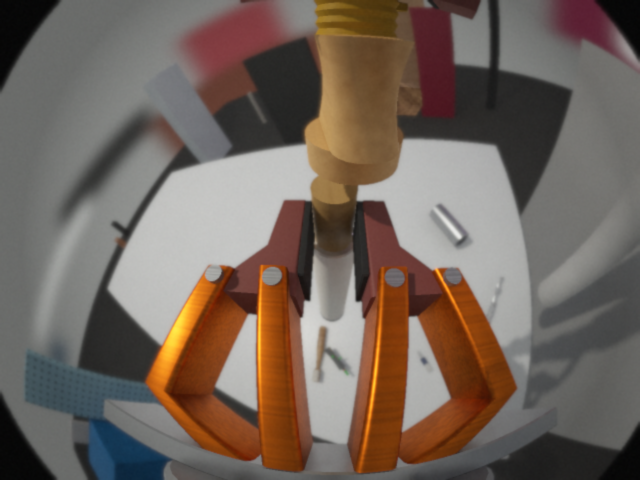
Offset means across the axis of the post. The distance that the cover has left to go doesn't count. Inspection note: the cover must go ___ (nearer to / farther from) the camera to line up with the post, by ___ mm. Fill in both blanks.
Nearer to, 2.2 mm
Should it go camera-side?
Yes.
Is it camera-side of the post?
No.
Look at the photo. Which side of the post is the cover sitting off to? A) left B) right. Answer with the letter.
B
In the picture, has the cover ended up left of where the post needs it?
No
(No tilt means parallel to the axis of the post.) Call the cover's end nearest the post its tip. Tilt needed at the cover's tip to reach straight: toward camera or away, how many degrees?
Away, 2°
